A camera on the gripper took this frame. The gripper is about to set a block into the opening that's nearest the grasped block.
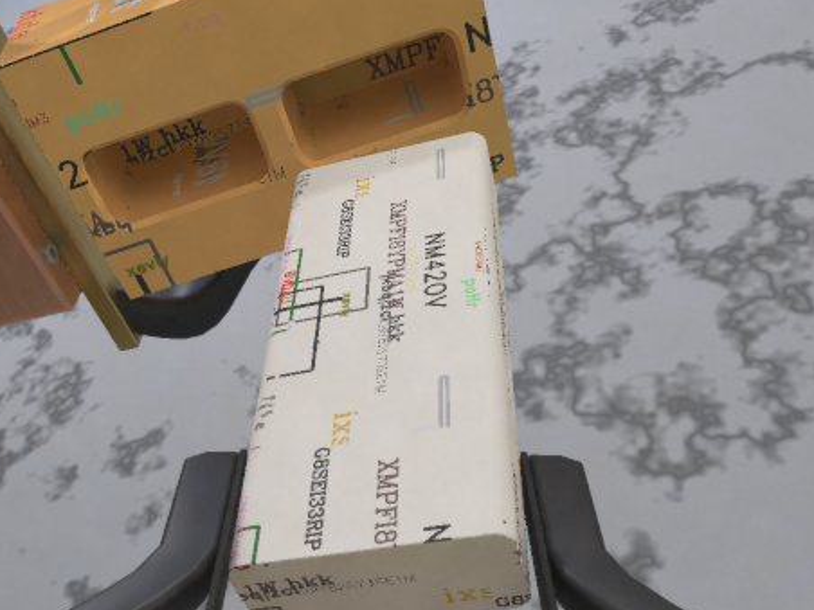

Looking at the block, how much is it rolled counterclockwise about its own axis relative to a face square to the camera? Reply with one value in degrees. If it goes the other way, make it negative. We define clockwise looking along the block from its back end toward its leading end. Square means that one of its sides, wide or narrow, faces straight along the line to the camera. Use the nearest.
+17
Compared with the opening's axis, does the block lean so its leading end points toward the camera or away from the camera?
Toward
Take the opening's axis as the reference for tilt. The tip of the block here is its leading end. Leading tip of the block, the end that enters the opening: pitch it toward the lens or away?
Away
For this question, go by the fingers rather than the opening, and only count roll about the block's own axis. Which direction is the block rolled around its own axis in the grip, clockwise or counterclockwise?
Counterclockwise
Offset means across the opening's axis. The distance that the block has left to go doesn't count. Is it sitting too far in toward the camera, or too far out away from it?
Too far out away from it
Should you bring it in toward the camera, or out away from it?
In toward the camera
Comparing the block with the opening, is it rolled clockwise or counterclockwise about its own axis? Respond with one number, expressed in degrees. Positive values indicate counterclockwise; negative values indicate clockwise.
-1
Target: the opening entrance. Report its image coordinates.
(375,101)
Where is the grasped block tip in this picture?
(396,189)
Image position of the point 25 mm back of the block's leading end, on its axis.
(392,278)
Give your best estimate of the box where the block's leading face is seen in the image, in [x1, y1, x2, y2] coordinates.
[291, 128, 499, 244]
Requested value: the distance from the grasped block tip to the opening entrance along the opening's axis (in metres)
0.0313
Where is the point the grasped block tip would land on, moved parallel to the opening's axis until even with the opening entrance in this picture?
(377,114)
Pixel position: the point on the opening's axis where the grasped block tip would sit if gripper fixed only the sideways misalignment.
(395,175)
